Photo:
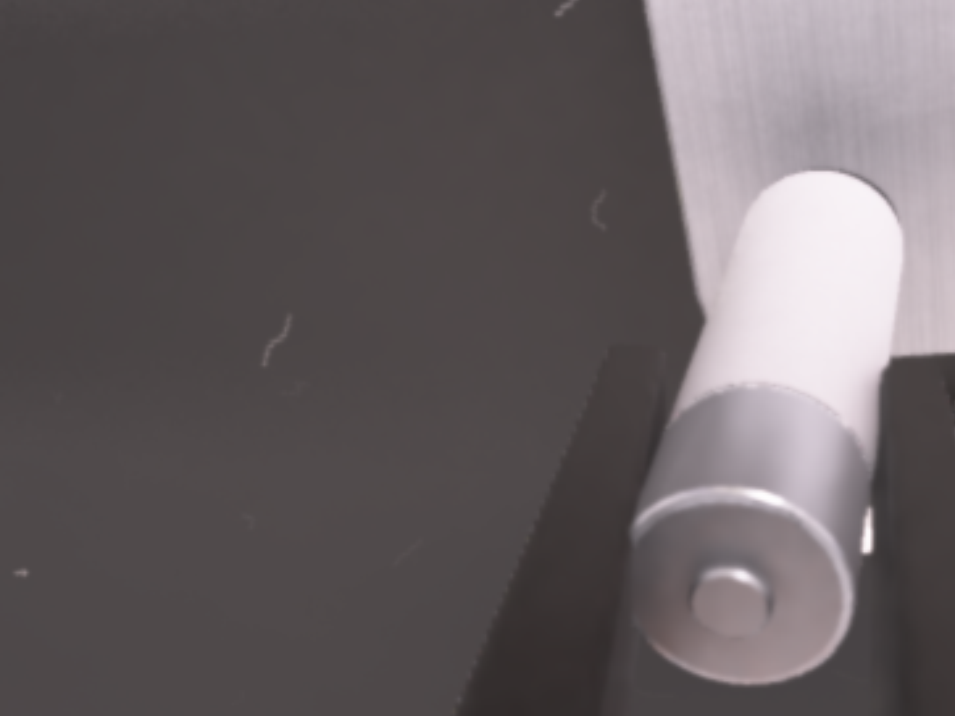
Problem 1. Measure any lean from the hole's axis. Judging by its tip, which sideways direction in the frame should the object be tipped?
Left

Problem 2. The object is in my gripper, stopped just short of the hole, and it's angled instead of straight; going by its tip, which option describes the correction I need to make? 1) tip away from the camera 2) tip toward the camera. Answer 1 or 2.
2

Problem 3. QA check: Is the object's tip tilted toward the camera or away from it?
The tip is tilted 10° away from the camera.

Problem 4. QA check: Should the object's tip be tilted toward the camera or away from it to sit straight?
The tip should be tilted 10° toward the camera.

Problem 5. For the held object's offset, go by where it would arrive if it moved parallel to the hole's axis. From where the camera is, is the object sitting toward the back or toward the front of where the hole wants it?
front

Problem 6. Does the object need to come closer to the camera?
No.
